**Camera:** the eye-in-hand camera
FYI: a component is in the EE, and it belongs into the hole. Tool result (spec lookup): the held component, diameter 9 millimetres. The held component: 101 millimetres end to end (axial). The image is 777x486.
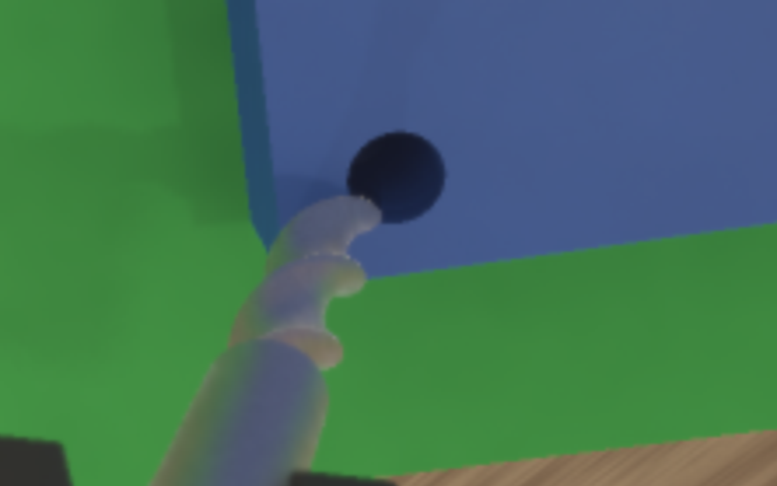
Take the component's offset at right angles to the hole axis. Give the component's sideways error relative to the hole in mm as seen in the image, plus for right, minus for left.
-5.7 mm
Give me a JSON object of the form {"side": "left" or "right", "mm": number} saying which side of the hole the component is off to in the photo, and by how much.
{"side": "left", "mm": 5.7}
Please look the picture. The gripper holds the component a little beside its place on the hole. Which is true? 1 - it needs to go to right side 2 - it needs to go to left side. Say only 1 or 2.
1
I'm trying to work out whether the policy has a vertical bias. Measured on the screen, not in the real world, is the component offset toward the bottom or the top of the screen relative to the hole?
Bottom
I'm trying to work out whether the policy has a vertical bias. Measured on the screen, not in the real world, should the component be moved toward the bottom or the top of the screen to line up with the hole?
Top
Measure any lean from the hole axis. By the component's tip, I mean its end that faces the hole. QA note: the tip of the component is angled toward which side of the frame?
Right
